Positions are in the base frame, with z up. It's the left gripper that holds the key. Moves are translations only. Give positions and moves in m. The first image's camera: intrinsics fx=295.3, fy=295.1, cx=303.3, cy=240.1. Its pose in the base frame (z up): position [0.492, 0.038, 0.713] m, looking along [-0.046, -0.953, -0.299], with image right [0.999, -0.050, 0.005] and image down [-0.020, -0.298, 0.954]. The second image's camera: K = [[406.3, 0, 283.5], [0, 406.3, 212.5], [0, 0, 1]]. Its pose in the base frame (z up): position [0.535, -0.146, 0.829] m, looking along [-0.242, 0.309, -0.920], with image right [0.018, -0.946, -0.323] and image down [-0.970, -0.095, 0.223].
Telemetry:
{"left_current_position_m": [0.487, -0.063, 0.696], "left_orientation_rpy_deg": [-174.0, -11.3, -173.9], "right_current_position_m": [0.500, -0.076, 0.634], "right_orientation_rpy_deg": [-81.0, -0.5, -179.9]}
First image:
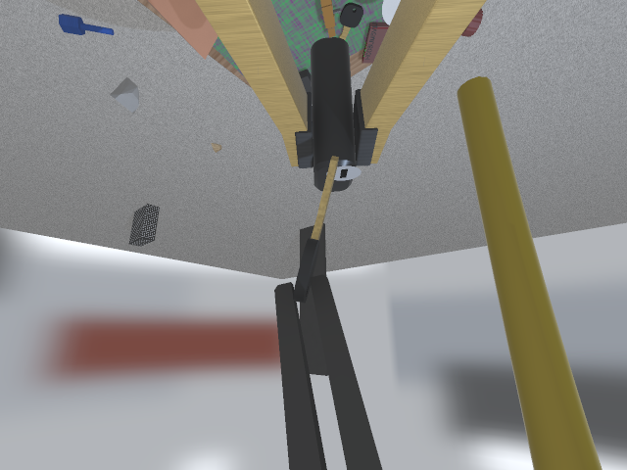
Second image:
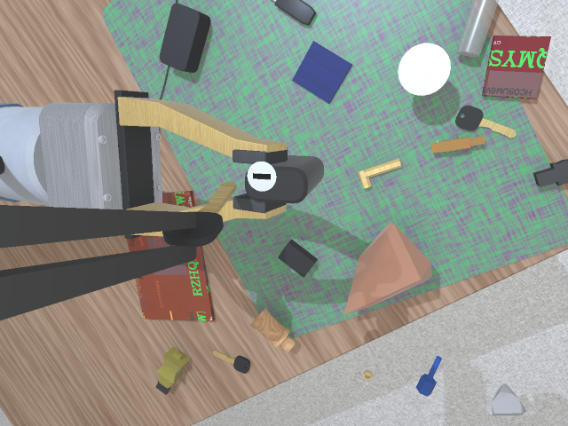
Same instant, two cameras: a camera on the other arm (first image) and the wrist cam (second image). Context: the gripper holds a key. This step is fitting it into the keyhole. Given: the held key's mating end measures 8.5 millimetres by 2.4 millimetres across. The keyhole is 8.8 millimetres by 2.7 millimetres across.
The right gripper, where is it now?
[0.500, -0.076, 0.634]

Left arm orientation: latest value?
[-174.0, -11.3, -173.9]

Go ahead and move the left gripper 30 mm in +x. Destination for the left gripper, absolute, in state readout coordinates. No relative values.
[0.517, -0.063, 0.696]
